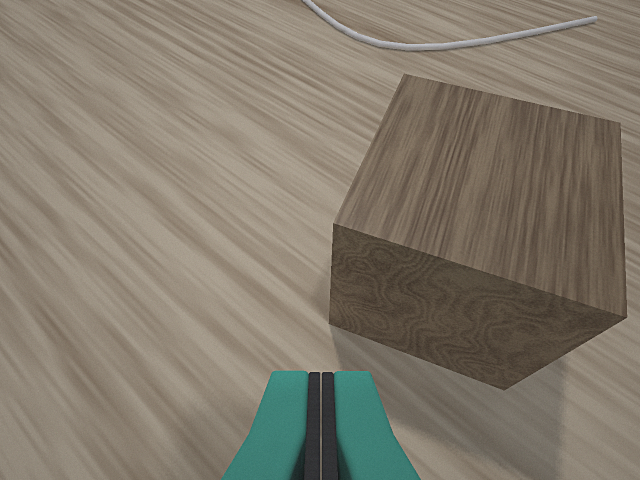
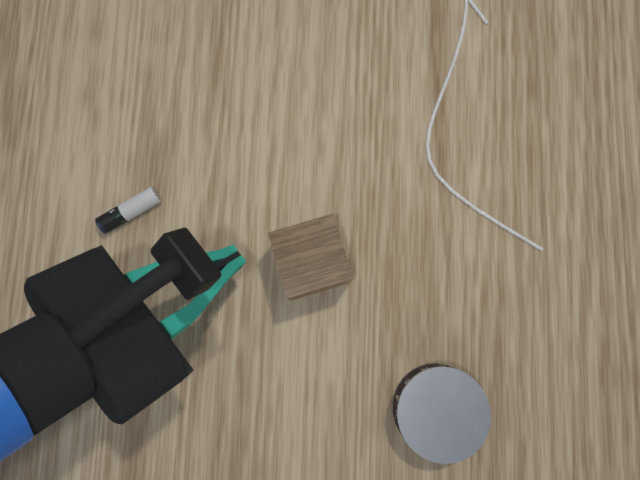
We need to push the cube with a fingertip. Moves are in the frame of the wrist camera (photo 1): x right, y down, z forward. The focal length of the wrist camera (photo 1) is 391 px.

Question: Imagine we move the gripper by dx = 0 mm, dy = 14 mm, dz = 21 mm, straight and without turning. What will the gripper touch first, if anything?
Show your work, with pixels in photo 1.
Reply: Path of the gripper's tip: (321, 402) to (321, 421)
Height above the table: 47 mm to 22 mm
Nothing is in the way.
Answer: Nothing

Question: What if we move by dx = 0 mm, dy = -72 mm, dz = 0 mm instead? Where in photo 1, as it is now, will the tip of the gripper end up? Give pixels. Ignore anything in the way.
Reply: (321, 62)

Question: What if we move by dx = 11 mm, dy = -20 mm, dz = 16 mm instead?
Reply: (365, 298)

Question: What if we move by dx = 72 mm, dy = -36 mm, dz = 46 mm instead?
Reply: (540, 235)

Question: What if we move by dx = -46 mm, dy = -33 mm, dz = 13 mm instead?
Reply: (133, 247)

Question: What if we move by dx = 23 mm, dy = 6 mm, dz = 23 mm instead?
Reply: (406, 391)

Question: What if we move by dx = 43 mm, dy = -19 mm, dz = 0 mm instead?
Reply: (522, 312)
